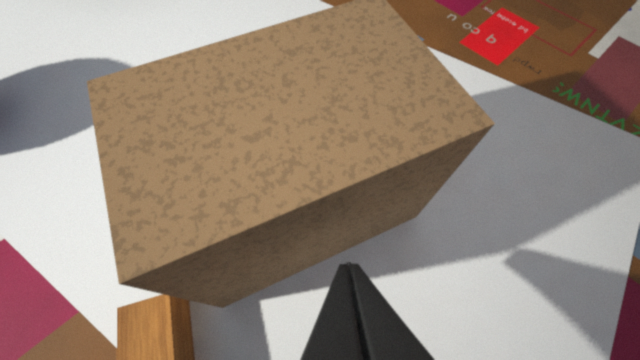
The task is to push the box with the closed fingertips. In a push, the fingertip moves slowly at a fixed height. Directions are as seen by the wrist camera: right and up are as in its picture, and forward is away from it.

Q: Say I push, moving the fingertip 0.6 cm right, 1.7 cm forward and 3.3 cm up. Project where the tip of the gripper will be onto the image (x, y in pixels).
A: (359, 175)

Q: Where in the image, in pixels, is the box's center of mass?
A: (293, 166)

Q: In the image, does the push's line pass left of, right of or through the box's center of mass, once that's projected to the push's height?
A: Right of it

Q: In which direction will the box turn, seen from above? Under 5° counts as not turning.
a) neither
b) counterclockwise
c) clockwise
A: b
